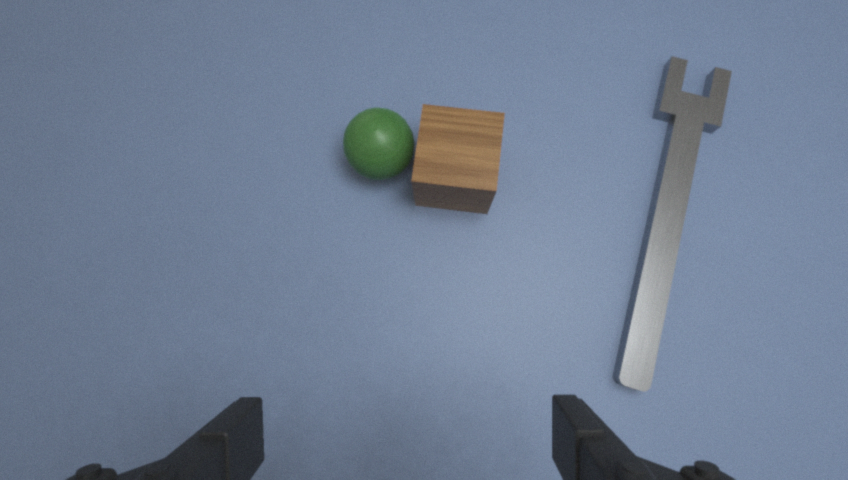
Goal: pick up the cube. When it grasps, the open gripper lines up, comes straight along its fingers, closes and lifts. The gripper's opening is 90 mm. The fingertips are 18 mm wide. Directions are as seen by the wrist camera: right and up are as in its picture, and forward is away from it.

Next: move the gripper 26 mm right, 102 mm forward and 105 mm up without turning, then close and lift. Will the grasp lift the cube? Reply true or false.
false

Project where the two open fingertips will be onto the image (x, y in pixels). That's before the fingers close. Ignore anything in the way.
(378, 155) and (546, 151)

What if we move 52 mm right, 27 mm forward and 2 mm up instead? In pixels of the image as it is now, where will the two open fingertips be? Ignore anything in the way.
(427, 392) and (670, 390)

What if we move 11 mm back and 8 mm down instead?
(251, 470) and (561, 469)
